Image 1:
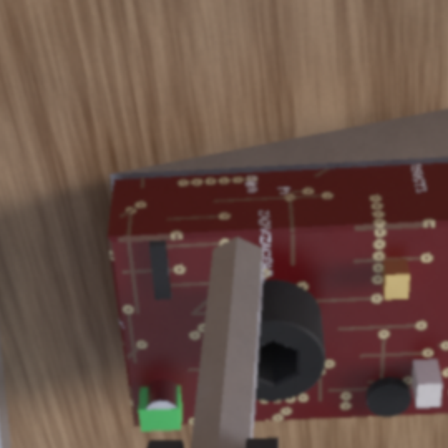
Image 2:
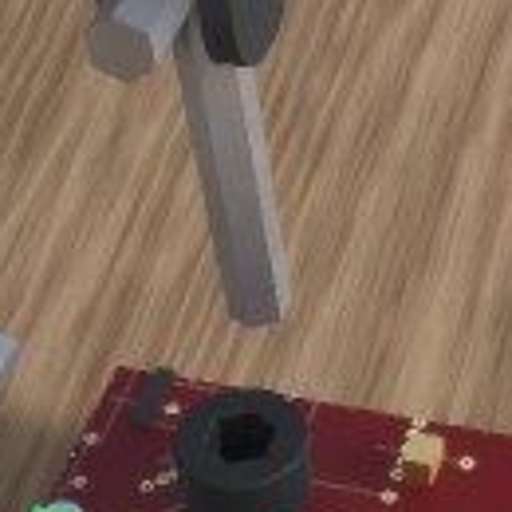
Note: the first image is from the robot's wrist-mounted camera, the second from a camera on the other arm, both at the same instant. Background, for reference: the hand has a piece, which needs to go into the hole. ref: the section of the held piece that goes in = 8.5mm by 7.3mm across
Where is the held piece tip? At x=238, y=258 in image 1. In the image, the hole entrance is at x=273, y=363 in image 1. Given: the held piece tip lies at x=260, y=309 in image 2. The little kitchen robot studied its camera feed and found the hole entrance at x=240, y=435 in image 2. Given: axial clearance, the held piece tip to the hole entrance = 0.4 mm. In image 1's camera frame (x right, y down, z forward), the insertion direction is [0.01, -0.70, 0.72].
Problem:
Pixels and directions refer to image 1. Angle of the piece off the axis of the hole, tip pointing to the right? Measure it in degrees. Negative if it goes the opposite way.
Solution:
4

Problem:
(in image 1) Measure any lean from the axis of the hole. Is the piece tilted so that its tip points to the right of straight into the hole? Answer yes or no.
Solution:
yes

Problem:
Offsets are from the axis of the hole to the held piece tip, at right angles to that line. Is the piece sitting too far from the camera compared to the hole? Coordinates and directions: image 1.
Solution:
No

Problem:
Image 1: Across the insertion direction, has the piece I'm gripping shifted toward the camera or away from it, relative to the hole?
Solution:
It has shifted toward the camera.
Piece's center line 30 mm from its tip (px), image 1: x=226, y=394
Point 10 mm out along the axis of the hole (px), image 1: x=275, y=405
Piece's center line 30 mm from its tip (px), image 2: x=226, y=128
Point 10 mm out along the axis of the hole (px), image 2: x=234, y=380
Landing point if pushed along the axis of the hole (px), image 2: x=260, y=311
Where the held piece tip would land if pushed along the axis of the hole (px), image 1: x=238, y=256
